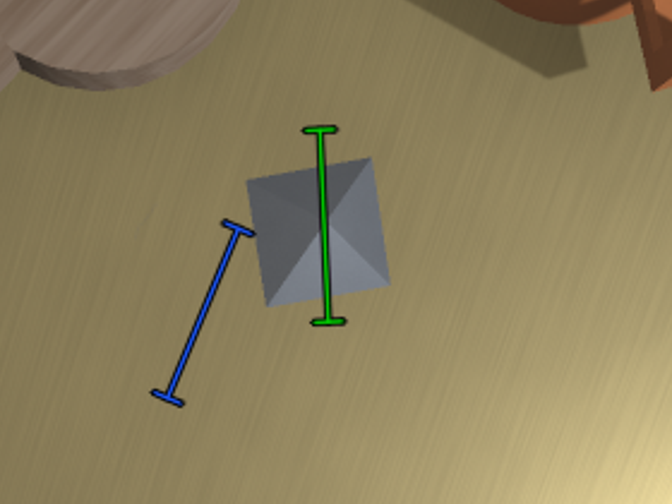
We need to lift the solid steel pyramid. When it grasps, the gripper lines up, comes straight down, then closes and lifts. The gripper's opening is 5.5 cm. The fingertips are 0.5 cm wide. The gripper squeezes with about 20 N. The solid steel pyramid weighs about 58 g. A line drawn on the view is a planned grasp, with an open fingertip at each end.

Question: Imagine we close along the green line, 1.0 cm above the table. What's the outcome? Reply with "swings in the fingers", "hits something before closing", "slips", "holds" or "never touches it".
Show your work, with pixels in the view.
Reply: Open fingertips: (319, 130) and (328, 321)
Way in: clear.
The fingers overlap it by 0.4 cm from their tips.
They meet a corner or a slope.
That's too steep for friction to hold.
Answer: slips
